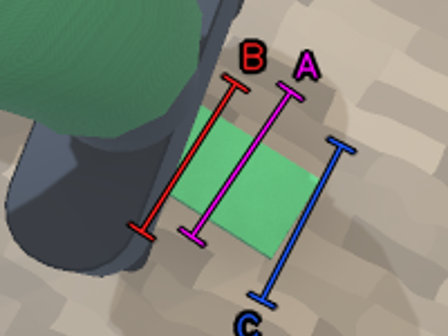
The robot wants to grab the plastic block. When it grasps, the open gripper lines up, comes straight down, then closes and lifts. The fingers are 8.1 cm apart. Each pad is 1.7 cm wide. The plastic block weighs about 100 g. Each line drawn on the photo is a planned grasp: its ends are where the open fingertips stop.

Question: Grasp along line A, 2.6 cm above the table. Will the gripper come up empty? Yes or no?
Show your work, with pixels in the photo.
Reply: Open fingertips: (191, 236) and (290, 91)
Way in: clear.
The fingers overlap it by 0.7 cm from their tips.
Width at the pads: 4.1 cm
Once gripped, the pads press on it head-on.
Weight: about 100 g
Center of mass: (222, 174), 0.5 cm horizontally from the middle of where it's gripped
The pads can hold that.
Answer: No
